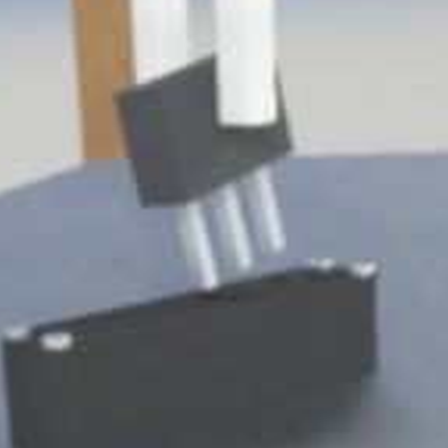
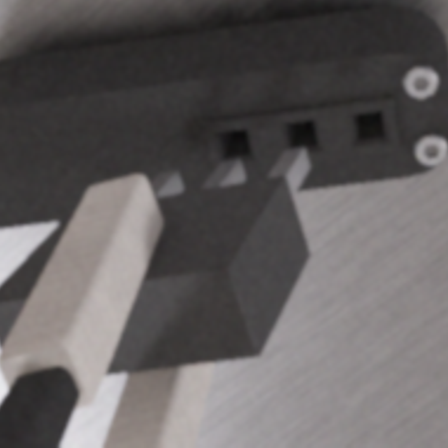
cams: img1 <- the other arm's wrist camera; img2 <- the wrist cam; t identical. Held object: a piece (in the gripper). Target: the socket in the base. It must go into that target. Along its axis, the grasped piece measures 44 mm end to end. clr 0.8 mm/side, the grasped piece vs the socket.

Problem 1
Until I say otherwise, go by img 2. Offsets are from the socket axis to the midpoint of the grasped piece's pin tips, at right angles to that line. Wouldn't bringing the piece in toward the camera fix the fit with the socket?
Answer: Yes
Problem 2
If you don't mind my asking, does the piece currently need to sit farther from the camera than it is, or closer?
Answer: closer
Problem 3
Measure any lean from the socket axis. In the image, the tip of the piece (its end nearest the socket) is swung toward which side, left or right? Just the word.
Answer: right
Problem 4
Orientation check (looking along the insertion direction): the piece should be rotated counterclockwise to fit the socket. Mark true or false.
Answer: False
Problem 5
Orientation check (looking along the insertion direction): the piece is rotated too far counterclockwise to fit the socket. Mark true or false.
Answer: True
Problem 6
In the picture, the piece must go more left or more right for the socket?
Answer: More right
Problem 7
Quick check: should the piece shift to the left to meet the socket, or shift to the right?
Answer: It should shift to the right.
